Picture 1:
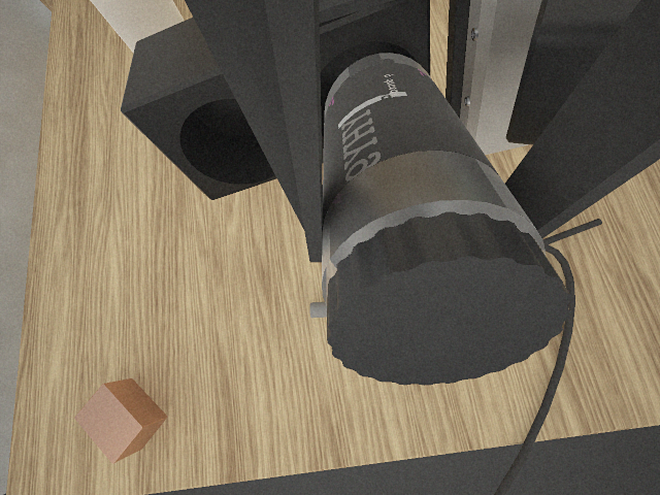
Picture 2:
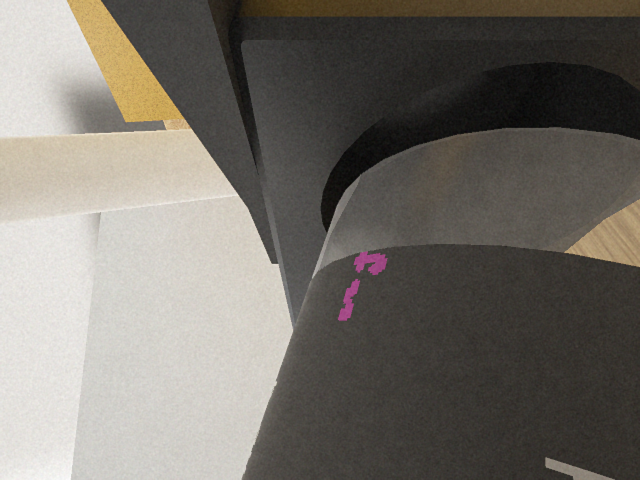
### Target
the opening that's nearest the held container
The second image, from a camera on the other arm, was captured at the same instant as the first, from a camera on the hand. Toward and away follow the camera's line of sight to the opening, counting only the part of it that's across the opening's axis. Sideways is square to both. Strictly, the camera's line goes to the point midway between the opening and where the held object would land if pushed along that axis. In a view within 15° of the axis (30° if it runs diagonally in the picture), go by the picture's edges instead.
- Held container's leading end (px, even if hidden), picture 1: [379, 114]
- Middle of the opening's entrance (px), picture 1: [365, 102]
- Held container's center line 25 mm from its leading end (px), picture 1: [386, 137]
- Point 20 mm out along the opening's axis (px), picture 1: [375, 128]
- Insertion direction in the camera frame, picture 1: [-0.17, -0.85, 0.50]
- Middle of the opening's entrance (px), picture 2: [463, 208]
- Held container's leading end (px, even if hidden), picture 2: [488, 248]
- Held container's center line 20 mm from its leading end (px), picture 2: [481, 367]
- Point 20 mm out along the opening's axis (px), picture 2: [493, 300]
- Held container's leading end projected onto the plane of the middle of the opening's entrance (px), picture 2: [469, 194]
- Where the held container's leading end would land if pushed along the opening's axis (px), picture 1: [373, 98]

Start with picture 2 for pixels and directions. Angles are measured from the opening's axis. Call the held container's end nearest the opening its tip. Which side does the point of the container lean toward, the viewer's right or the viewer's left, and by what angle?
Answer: The viewer's right, 17°

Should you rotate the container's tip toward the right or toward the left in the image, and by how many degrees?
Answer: Toward the left, 17°

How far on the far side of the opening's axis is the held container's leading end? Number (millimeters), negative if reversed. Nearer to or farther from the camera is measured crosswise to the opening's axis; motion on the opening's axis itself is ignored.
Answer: -3.8

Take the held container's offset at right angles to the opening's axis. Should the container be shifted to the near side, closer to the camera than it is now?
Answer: No

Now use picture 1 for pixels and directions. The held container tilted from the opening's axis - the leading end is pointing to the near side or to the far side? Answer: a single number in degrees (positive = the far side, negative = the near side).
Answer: +18

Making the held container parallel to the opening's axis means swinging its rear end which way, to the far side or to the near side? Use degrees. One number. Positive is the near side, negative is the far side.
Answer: -18

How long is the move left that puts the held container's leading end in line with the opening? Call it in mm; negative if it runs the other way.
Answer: +4.2

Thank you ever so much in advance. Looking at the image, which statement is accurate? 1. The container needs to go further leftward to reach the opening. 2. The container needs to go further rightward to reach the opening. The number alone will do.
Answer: 1
